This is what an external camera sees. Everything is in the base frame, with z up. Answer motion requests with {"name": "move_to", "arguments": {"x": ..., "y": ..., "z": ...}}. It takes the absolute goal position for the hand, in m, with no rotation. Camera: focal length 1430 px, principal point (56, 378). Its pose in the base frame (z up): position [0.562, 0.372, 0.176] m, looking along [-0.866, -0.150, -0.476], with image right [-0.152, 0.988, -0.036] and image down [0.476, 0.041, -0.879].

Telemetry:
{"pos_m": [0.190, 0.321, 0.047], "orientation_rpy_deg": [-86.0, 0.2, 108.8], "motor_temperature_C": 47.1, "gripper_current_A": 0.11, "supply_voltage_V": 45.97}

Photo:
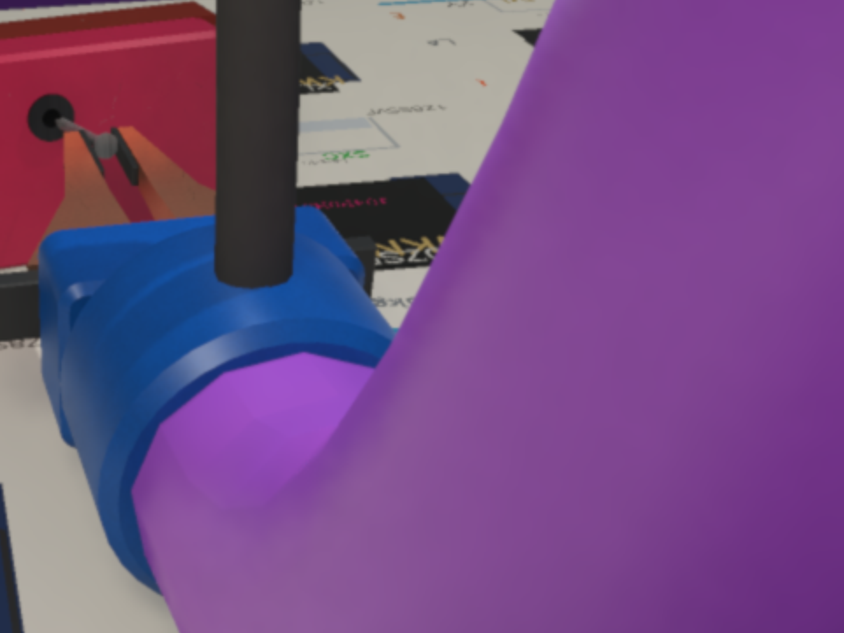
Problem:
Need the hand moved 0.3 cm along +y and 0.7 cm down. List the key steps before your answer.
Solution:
Now at [0.190, 0.321, 0.047]
Move by [0.000, 0.003, -0.007]
x: 0.190 + 0.000 = 0.190
y: 0.321 + 0.003 = 0.324
z: 0.047 - 0.007 = 0.040
=> {"name": "move_to", "arguments": {"x": 0.190, "y": 0.324, "z": 0.040}}
